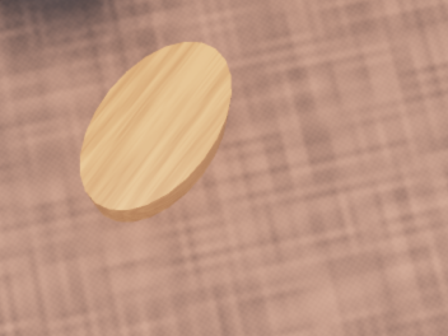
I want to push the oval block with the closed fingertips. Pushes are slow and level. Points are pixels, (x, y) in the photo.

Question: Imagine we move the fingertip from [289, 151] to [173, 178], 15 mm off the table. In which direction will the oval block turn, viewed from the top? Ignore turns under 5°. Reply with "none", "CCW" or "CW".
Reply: CW
